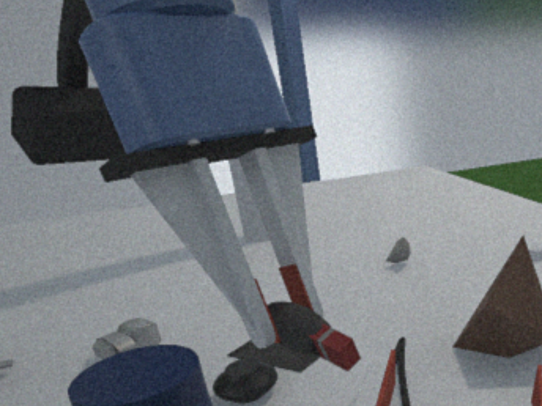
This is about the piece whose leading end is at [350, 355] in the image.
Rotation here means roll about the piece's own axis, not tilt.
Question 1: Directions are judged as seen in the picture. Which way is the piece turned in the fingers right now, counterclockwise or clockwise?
counterclockwise
